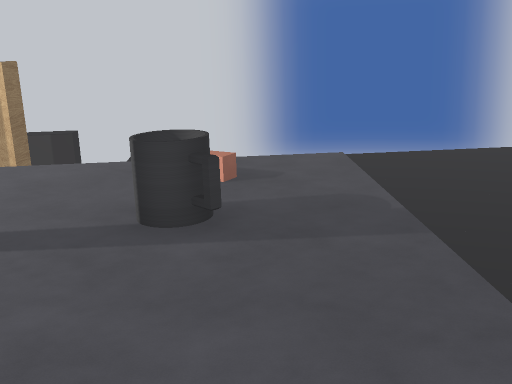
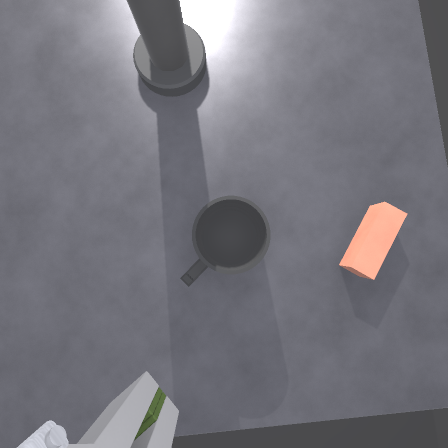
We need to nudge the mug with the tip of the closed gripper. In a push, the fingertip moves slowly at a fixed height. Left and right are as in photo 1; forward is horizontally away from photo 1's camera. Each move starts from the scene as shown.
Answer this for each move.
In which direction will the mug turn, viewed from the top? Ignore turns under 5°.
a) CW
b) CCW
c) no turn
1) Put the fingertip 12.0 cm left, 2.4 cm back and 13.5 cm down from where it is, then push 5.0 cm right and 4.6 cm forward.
b
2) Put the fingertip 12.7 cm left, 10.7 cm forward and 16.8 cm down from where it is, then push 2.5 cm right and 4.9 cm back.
b
